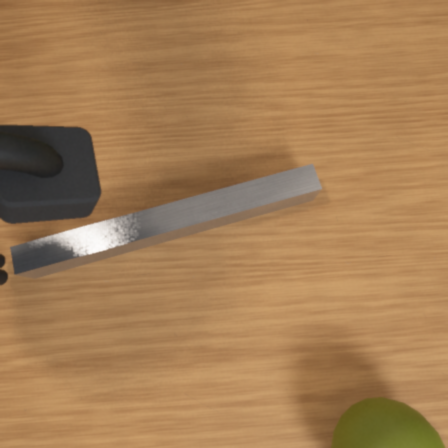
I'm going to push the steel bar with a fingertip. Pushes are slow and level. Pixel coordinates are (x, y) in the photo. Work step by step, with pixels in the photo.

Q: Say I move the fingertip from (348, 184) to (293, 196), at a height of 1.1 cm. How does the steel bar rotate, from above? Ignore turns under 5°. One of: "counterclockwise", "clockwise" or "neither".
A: Center of mass: (171, 222)
The line of the push goes through the center of mass.
That leaves almost no lever to turn it.
Answer: neither
